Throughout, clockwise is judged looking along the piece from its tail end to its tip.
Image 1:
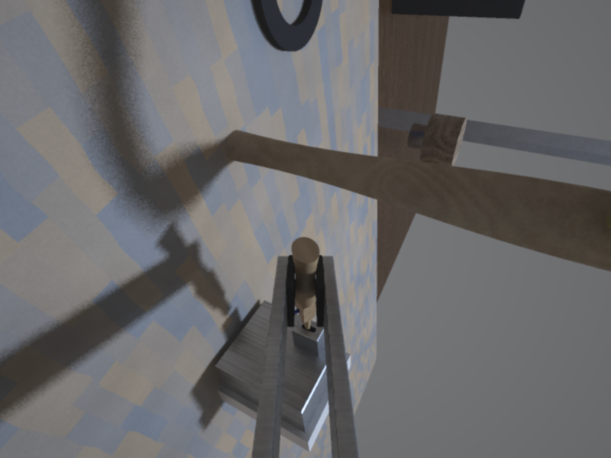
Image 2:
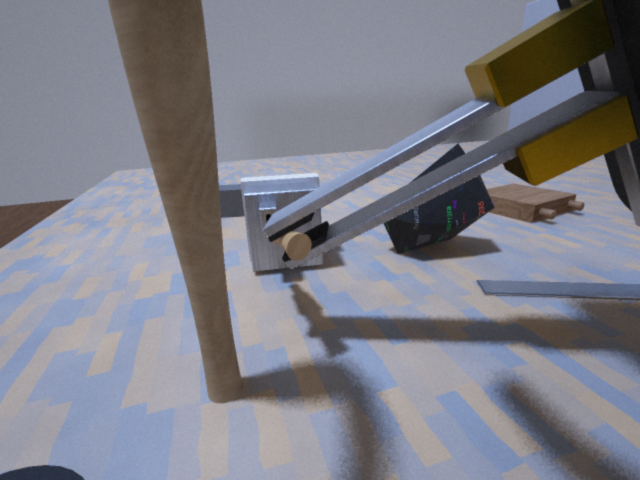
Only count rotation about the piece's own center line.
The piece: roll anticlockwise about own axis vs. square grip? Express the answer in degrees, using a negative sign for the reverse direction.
29
